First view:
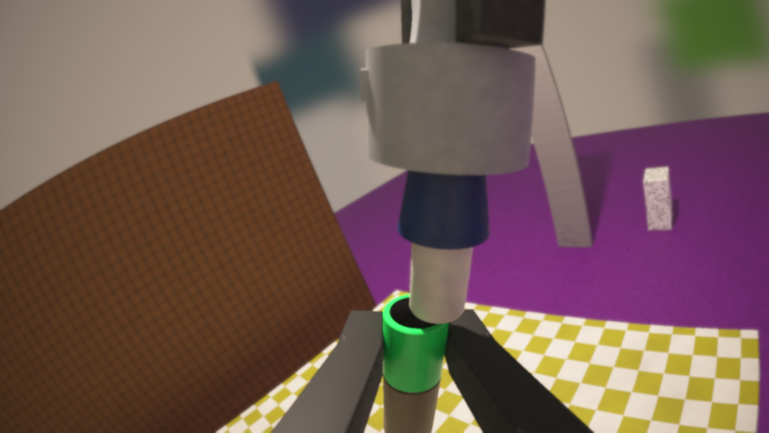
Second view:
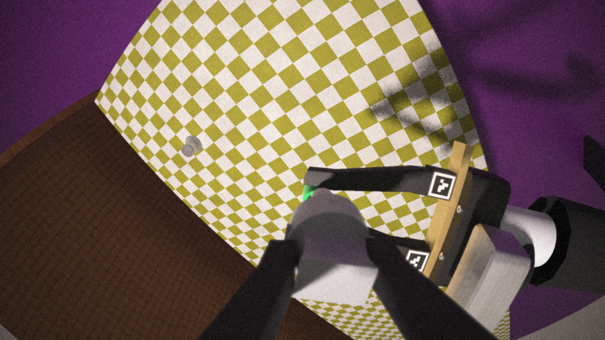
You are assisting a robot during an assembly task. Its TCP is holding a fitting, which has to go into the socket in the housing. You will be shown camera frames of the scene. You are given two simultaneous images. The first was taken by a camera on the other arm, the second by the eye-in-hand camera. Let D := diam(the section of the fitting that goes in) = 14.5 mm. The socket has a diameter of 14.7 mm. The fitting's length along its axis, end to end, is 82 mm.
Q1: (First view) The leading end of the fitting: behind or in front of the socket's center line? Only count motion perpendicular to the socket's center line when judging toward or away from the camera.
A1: in front
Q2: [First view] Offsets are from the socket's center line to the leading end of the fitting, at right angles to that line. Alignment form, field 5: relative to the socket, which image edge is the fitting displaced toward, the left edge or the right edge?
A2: Right edge
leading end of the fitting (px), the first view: [436, 307]
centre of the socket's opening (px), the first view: [416, 311]
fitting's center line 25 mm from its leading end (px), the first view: [444, 217]
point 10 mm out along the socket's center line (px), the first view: [418, 280]
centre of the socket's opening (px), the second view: [316, 204]
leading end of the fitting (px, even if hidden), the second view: [322, 198]
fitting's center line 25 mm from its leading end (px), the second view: [324, 215]
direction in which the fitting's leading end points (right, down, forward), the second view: [0.01, -0.25, 0.97]
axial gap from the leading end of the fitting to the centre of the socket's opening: 2.9 mm
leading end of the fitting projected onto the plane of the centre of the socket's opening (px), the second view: [321, 197]
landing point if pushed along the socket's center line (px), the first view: [436, 315]
